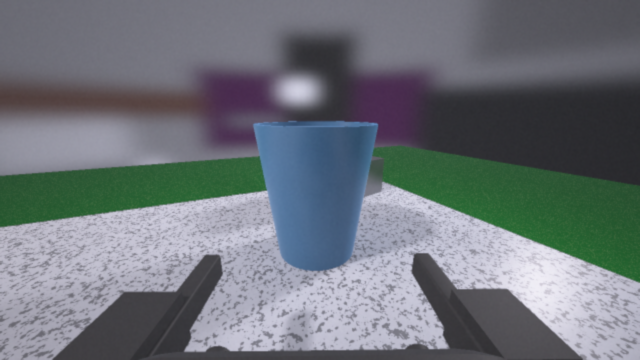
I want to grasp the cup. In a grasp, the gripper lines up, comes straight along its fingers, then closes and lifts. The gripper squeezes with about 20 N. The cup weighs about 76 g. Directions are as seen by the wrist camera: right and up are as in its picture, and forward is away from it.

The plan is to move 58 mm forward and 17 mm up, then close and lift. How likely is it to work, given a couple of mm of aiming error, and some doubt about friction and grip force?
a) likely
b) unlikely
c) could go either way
b

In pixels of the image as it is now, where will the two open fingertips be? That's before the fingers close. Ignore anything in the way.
(260, 204) and (376, 204)

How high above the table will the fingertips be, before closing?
47 mm

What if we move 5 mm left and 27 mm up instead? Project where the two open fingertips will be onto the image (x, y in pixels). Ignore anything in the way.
(211, 196) and (399, 195)

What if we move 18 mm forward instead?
(238, 249) and (396, 248)

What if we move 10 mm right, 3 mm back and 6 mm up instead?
(245, 250) and (439, 249)

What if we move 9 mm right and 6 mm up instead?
(245, 248) and (432, 247)

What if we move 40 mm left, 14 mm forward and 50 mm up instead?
(151, 145) and (315, 145)

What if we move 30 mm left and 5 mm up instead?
(150, 249) and (338, 248)

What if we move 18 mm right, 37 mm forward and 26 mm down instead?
(282, 284) and (417, 283)

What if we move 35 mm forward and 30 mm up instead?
(249, 185) and (386, 185)
